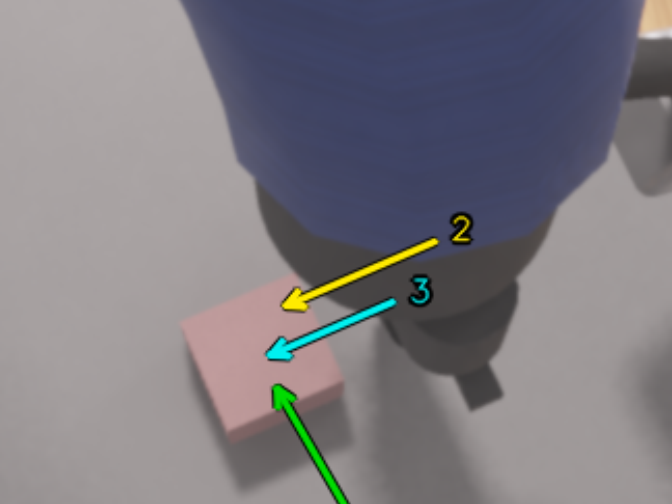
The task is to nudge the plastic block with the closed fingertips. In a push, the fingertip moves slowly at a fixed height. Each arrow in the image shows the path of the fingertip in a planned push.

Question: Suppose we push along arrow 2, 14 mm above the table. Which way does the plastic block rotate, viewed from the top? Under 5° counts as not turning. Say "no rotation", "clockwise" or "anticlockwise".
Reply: anticlockwise
